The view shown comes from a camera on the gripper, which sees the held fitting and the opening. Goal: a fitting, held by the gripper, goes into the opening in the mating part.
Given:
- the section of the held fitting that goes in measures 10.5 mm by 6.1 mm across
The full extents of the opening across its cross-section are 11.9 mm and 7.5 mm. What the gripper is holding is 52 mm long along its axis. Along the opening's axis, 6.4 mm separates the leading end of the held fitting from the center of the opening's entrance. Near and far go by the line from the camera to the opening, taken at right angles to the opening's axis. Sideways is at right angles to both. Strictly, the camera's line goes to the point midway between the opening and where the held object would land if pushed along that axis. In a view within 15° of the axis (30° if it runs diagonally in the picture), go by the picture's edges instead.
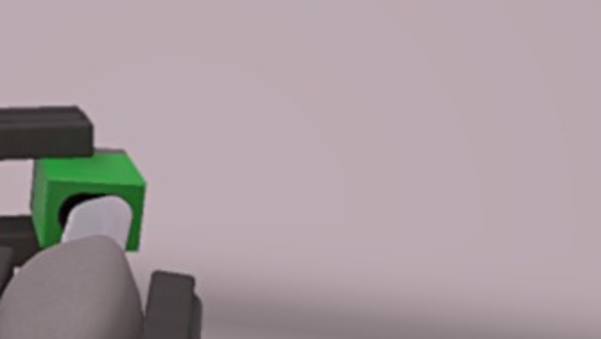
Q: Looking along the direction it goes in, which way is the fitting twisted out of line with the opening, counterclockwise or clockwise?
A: It's twisted 24.8° counterclockwise out of line.
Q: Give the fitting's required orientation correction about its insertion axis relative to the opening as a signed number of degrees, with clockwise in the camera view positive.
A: 24.8°
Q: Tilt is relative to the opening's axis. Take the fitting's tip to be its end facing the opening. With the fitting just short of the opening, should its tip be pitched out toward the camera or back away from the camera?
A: Back away from the camera
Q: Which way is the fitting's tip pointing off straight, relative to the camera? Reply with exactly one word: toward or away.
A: toward
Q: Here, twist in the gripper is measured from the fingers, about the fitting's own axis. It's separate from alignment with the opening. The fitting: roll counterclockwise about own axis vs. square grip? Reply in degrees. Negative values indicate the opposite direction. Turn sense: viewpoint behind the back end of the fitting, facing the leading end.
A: 24.8
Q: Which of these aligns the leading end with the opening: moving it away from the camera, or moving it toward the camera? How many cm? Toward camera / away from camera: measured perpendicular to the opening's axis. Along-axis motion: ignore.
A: away, 0.23 cm
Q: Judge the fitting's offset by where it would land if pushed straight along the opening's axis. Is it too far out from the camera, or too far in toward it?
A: Too far in toward the camera, 2.3 mm.
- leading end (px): (101, 212)
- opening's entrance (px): (94, 216)
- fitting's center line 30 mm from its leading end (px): (75, 307)
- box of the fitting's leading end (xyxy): [76, 196, 127, 228]
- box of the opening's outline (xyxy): [59, 194, 128, 237]
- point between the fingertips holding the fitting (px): (80, 292)
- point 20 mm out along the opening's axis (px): (112, 255)
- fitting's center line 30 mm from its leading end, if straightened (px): (133, 277)
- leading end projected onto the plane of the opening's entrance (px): (96, 201)
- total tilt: 17.9 deg
